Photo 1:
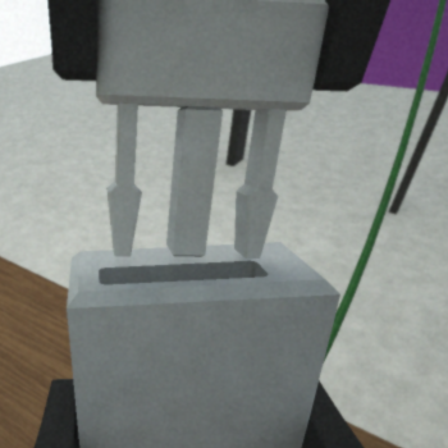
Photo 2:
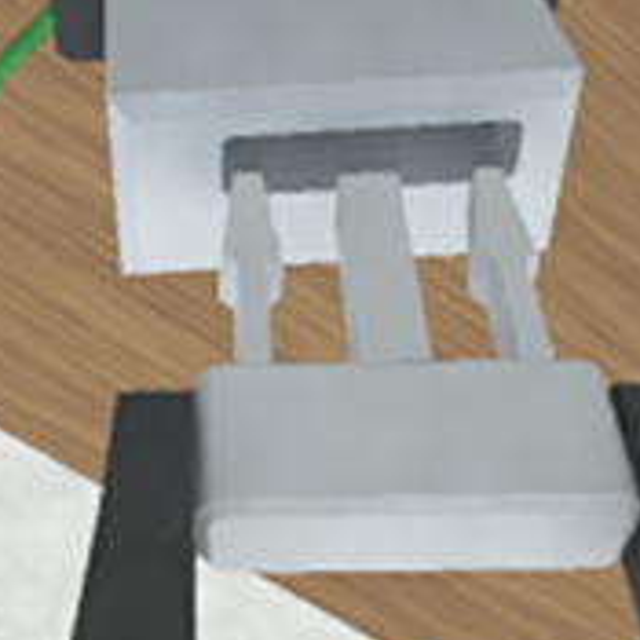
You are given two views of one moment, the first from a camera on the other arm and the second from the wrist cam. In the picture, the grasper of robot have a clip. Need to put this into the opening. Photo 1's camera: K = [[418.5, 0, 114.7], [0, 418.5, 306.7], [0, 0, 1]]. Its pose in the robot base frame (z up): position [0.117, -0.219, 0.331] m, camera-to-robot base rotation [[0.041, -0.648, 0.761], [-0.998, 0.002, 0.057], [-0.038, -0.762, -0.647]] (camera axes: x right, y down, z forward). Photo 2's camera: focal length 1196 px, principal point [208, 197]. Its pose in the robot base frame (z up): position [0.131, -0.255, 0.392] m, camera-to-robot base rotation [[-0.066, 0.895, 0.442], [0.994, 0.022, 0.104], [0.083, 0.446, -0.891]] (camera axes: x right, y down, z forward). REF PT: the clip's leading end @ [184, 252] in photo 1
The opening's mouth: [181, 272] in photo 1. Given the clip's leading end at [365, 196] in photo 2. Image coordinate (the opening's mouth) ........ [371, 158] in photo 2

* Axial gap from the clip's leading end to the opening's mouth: 3 mm
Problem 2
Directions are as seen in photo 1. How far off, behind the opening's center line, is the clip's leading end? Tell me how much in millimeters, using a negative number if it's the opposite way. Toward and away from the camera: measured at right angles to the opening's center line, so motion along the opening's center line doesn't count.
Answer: 2
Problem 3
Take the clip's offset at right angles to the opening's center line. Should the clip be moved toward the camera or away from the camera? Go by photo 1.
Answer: toward the camera
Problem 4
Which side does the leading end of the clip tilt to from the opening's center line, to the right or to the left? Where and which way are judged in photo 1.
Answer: Left
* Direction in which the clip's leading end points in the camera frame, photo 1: [-0.03, 0.91, 0.40]
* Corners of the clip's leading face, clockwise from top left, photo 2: [232, 173], [503, 168], [493, 218], [232, 222]
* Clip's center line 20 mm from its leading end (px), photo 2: [388, 355]
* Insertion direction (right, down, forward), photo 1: [0.03, 0.88, 0.47]
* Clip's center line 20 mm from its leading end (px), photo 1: [196, 133]
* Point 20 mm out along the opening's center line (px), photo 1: [187, 155]
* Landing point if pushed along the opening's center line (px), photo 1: [183, 266]
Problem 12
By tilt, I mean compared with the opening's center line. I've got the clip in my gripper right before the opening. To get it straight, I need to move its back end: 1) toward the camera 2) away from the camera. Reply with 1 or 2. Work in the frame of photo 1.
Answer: 1
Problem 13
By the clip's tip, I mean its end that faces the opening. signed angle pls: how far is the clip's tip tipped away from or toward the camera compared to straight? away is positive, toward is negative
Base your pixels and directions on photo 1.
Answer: -5°
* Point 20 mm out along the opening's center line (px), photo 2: [412, 299]
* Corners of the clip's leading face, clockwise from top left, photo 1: [112, 246], [248, 248], [261, 258], [114, 256]
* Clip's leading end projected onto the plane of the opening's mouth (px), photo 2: [360, 178]
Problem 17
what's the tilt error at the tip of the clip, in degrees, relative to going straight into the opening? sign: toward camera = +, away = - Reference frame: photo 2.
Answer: +3°
